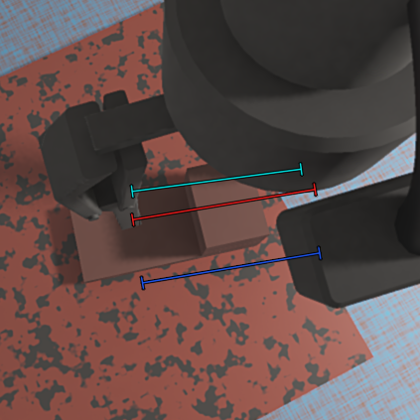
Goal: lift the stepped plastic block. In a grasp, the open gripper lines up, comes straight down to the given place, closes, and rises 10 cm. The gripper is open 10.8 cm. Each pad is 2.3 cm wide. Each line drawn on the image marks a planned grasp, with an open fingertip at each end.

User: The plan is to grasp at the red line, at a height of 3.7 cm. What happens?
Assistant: It's held firmly, and lifts cleanly.
